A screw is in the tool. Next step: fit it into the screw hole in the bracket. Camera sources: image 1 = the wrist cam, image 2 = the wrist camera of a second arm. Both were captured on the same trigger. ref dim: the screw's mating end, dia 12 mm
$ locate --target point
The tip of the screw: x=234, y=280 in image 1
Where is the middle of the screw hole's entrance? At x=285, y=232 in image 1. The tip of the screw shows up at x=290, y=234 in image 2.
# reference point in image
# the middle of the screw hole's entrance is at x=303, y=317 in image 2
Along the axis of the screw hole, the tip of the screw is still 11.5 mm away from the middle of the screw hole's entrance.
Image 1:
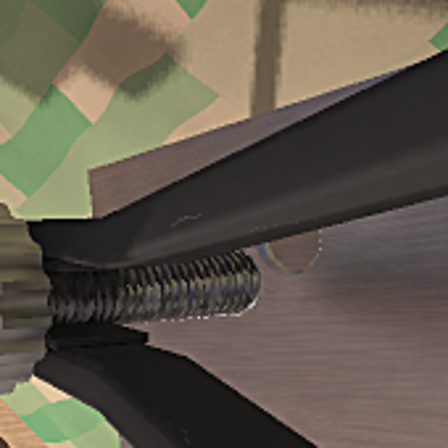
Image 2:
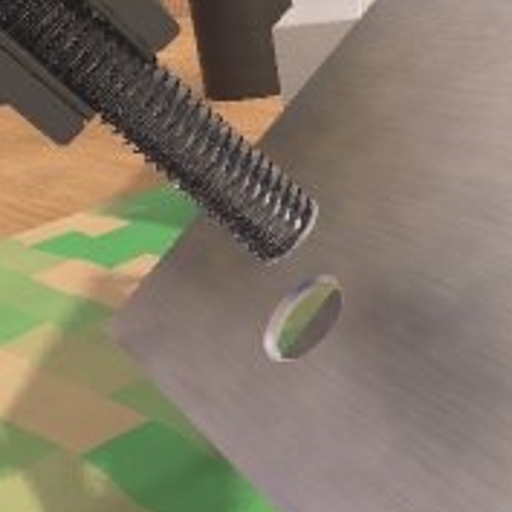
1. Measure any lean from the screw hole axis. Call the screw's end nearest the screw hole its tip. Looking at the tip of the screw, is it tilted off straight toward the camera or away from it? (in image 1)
Away
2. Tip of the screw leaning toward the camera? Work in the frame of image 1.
No
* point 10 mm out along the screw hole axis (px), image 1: x=240, y=234
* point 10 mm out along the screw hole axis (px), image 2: x=259, y=280
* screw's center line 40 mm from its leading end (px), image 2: x=72, y=39
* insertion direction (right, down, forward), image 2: [0.59, 0.61, 0.53]
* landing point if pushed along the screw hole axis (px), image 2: x=339, y=277
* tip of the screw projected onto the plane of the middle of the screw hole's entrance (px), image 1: x=286, y=277
